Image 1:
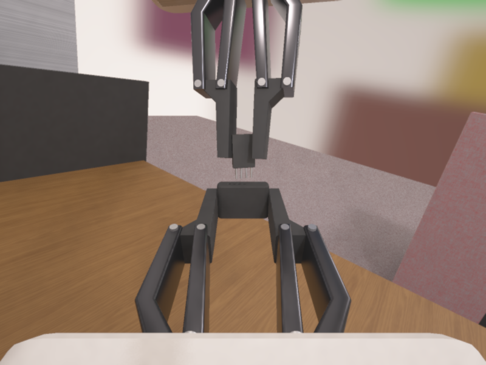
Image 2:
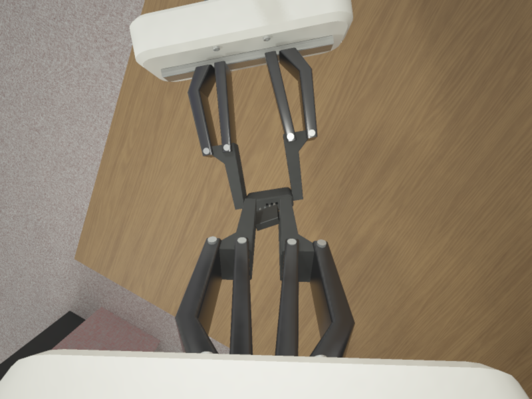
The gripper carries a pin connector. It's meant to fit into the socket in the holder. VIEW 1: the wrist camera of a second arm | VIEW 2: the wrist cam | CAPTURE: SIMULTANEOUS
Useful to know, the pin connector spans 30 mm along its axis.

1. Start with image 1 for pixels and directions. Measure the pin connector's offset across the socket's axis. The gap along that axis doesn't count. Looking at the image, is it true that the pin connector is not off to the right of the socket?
No

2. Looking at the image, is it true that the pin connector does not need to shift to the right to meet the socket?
Yes

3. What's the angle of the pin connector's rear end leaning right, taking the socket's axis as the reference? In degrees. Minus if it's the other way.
-1

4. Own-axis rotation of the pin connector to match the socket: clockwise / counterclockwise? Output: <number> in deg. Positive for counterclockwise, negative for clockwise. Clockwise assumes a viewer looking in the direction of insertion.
-11

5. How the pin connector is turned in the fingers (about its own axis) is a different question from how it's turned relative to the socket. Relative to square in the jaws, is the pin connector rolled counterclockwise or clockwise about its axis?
Counterclockwise

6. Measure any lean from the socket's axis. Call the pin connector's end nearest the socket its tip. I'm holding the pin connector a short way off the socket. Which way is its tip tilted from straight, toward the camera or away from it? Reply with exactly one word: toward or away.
toward

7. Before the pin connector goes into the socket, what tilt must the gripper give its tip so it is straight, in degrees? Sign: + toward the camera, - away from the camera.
-5°
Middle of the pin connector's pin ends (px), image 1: (243, 178)
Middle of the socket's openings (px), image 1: (236, 183)
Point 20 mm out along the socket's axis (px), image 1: (236, 155)
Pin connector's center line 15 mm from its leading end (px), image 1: (243, 156)
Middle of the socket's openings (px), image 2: (274, 203)
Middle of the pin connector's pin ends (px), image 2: (267, 206)
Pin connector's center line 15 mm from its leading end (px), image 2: (267, 214)
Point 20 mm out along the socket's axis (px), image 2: (274, 212)
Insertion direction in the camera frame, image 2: [0.04, -0.27, 0.96]
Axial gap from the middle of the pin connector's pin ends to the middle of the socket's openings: 4.2 mm
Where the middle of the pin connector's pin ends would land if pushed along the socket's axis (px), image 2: (267, 204)
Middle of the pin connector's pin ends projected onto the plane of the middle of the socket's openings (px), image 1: (243, 183)
